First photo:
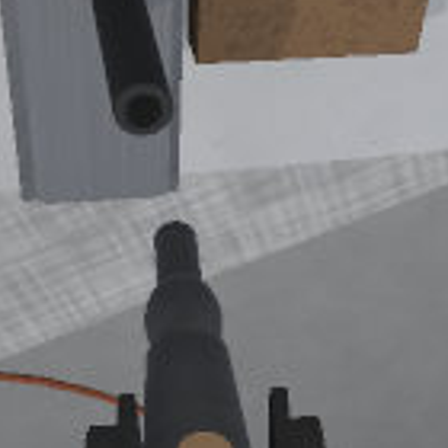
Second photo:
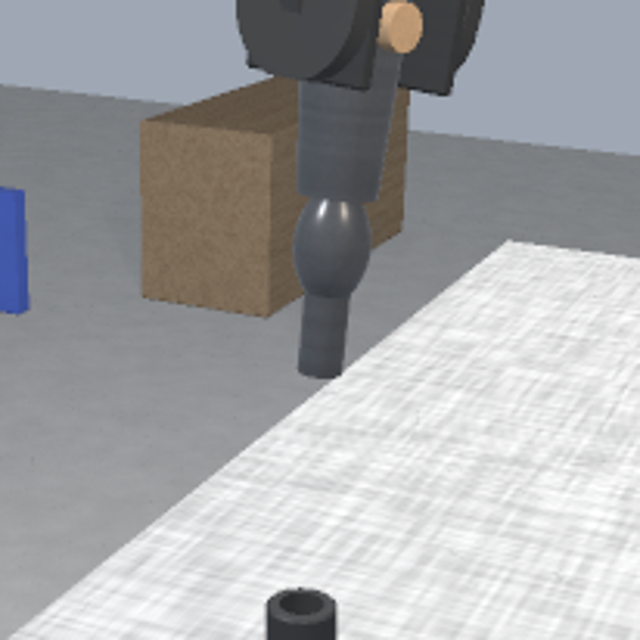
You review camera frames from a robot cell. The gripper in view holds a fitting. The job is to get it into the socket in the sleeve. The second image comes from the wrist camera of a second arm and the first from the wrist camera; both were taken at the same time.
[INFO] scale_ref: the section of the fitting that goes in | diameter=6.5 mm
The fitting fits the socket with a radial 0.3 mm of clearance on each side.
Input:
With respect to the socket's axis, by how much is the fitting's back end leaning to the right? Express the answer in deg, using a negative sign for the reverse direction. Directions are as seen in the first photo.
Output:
-5
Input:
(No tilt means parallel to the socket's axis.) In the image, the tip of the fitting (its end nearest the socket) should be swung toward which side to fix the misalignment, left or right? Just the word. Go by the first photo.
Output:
left
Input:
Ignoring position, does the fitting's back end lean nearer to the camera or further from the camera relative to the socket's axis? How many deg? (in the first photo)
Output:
1 degree nearer
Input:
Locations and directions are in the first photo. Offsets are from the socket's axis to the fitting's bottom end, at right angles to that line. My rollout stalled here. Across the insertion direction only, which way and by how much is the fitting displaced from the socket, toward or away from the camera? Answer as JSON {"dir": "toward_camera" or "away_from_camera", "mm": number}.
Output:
{"dir": "toward_camera", "mm": 2.0}
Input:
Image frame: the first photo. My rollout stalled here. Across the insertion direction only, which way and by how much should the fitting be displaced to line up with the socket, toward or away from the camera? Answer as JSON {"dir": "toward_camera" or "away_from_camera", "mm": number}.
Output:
{"dir": "away_from_camera", "mm": 2.0}
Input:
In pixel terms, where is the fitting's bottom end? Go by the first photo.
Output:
[175, 237]
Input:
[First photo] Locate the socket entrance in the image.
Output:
[143, 111]
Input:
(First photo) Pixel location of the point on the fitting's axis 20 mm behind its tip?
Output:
[184, 330]
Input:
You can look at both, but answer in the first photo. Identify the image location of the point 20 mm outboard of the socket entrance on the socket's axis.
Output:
[159, 177]
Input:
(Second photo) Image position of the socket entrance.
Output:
[301, 603]
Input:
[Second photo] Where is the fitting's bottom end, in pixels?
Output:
[319, 372]
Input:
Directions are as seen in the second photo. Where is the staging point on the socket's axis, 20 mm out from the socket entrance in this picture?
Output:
[305, 483]
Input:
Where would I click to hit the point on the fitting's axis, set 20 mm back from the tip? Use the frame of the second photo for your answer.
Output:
[333, 233]
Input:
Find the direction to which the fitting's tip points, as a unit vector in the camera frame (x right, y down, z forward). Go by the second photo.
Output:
[-0.09, 0.94, 0.33]
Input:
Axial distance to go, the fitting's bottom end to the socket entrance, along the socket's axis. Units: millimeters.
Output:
38.0 mm
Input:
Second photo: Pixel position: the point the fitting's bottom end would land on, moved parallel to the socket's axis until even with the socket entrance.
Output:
[311, 608]
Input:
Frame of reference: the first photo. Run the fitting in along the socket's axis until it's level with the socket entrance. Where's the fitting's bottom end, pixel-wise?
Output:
[143, 101]
